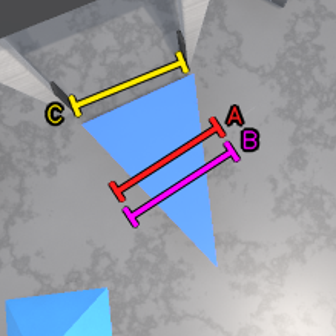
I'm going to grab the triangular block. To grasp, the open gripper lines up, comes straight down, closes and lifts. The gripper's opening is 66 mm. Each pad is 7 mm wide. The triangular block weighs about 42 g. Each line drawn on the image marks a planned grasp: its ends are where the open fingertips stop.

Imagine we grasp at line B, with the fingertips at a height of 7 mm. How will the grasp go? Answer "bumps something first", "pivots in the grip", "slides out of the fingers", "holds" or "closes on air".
holds
